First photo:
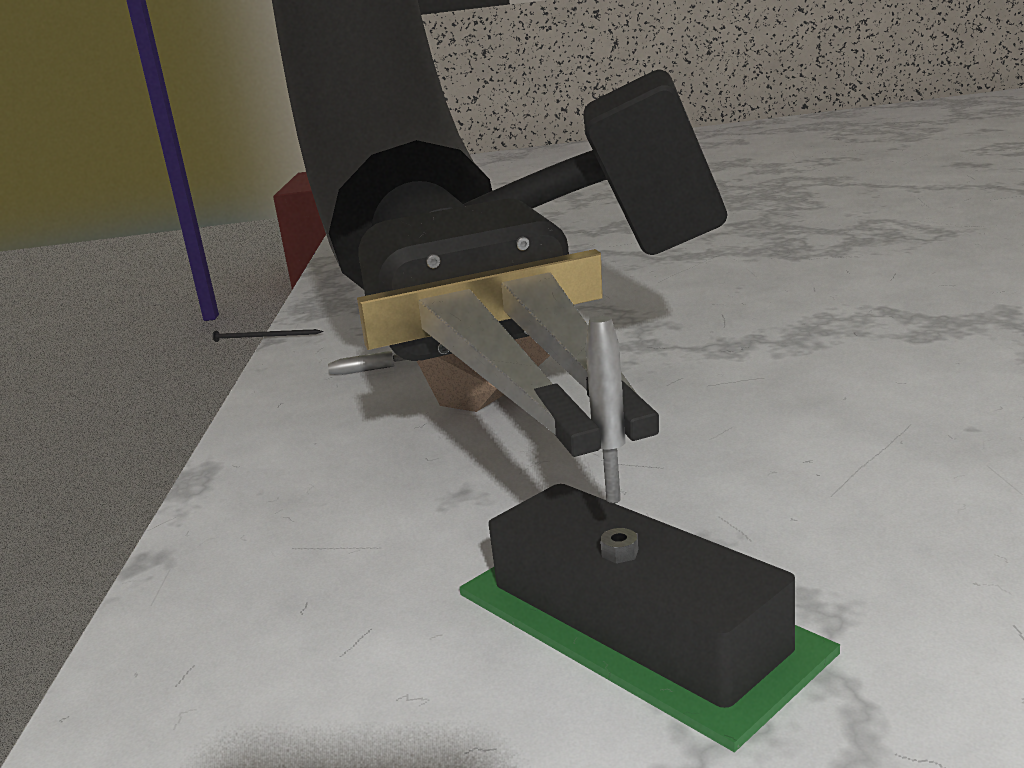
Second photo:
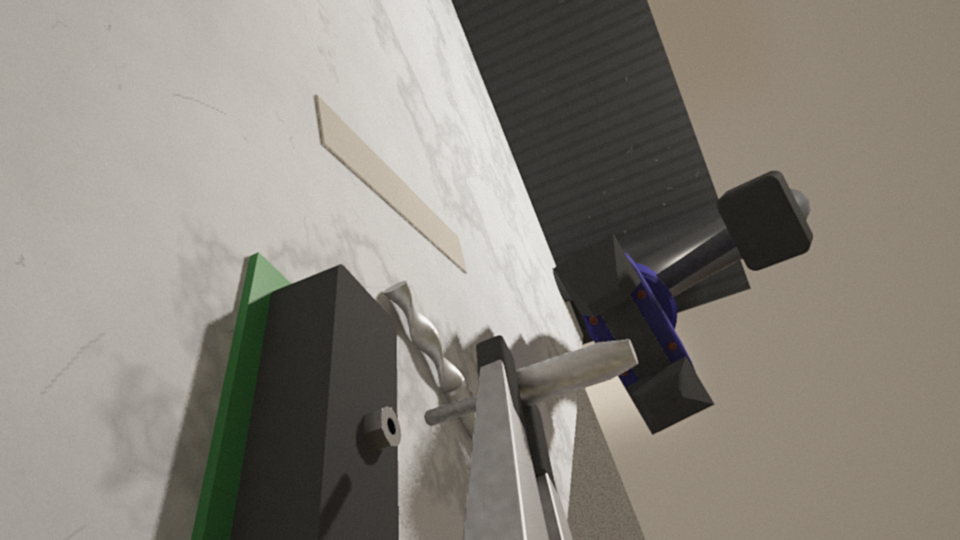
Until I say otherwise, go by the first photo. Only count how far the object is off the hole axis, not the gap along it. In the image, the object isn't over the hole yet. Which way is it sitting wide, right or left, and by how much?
Left, 0.7 mm

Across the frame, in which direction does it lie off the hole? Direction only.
left

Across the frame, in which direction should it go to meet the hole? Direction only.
right

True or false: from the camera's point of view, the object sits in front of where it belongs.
False

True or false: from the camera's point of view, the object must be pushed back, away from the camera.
False
